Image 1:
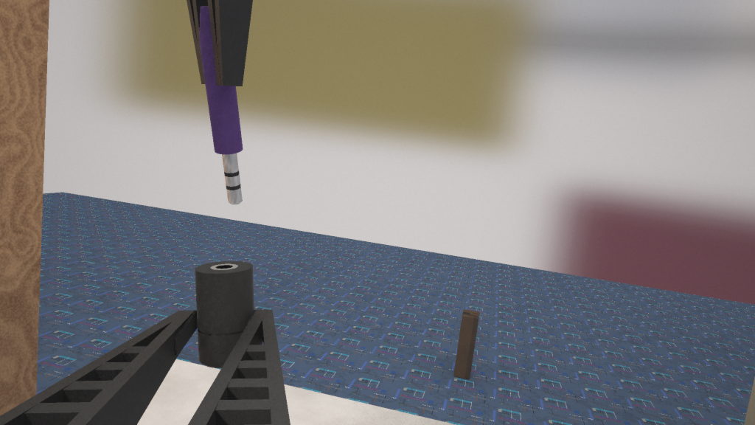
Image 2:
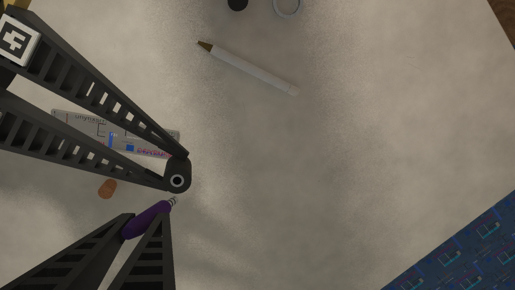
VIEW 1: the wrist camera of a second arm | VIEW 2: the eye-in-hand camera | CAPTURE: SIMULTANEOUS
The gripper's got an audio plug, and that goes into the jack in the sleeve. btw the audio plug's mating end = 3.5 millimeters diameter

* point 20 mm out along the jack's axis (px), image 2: x=175, y=196
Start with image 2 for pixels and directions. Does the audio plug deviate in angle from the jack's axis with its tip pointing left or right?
right
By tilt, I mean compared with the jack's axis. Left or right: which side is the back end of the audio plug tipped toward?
Left
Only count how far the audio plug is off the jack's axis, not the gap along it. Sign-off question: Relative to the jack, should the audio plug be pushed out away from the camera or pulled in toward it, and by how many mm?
In toward the camera, 3.3 mm
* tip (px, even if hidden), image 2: x=174, y=199
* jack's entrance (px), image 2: x=177, y=180
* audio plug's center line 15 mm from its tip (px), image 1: x=228, y=145
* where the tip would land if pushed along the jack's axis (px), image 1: x=237, y=265
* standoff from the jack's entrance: 16.2 mm
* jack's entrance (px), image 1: x=224, y=267
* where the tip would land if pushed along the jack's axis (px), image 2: x=176, y=186
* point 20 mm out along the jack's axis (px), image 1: x=221, y=188
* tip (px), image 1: x=235, y=202
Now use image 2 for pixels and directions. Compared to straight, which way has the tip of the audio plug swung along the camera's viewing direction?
Away from the camera
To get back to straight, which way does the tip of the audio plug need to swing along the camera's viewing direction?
Toward the camera
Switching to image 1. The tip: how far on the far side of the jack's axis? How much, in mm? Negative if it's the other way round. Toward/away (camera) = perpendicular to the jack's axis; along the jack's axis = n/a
+0.5
